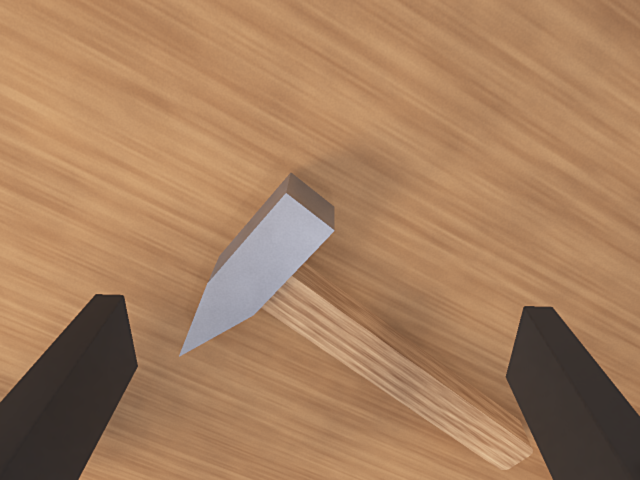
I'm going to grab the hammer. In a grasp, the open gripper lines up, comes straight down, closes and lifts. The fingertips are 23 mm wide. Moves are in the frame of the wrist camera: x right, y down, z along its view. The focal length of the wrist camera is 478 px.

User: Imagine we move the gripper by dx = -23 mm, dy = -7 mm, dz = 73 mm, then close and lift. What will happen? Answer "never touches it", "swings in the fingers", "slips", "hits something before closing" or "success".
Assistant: success

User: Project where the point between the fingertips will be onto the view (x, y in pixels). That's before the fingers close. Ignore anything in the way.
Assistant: [263, 284]

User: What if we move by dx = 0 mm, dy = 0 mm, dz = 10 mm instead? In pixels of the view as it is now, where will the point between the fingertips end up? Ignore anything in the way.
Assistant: [321, 330]

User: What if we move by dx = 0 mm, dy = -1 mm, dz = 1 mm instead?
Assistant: [321, 332]

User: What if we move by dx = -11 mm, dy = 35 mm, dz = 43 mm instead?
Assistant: [290, 414]

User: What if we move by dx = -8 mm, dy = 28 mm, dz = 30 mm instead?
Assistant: [297, 407]

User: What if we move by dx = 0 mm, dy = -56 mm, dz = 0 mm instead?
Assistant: [322, 114]

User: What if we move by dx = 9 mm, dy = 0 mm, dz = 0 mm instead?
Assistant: [356, 338]

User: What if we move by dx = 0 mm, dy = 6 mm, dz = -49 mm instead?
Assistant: [323, 448]
